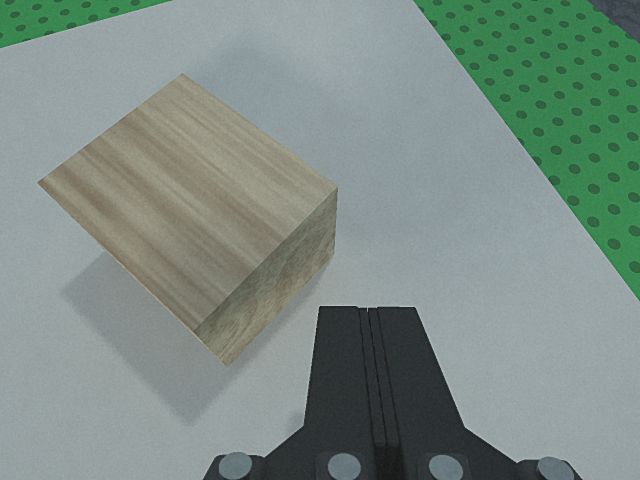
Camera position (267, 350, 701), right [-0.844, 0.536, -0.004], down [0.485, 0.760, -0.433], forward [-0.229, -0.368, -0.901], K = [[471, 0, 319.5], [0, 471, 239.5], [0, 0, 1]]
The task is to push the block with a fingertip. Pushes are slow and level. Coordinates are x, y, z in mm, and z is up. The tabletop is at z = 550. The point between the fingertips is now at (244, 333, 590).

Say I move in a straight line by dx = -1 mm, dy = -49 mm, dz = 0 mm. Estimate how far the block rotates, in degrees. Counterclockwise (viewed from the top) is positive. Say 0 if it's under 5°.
19

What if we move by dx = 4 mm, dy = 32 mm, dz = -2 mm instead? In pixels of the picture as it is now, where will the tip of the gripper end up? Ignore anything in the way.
(434, 473)

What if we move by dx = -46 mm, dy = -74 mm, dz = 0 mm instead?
(351, 66)

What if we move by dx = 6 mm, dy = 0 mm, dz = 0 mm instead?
(345, 351)

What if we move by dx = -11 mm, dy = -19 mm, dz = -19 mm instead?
(354, 280)
